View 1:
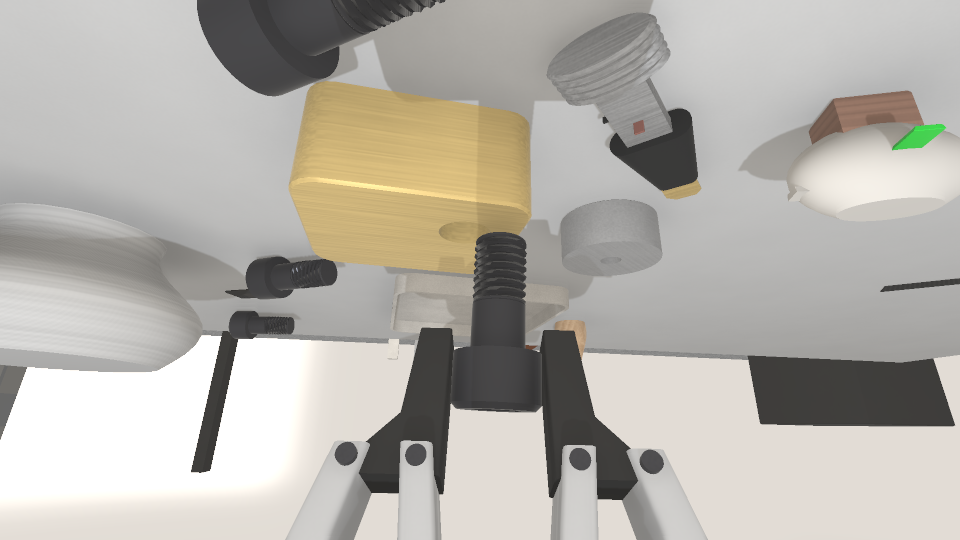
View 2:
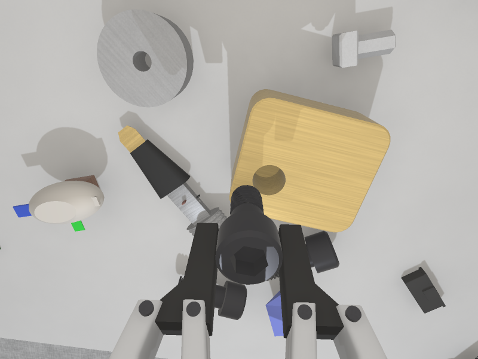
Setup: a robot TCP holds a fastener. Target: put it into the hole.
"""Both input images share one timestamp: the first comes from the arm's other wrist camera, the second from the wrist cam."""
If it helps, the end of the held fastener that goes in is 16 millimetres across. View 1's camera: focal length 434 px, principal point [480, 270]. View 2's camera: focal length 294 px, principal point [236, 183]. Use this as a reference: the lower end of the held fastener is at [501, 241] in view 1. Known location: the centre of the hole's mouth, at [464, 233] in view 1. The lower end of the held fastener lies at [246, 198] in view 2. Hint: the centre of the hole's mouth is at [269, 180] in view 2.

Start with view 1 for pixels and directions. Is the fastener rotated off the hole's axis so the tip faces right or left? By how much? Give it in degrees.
1° right

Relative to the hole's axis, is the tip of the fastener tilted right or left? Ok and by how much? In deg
1° right
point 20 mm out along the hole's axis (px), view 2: [272, 198]
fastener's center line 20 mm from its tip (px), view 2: [247, 218]

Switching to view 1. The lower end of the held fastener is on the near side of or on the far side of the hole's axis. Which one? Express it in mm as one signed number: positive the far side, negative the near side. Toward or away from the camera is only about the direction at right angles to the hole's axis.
-7.7
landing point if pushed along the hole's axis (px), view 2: [246, 192]
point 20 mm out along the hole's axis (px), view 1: [462, 291]
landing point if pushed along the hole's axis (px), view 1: [501, 223]
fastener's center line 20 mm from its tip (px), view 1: [499, 304]

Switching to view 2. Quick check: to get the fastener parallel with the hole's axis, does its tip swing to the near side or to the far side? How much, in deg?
0°

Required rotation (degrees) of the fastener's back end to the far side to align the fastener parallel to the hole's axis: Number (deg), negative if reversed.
0
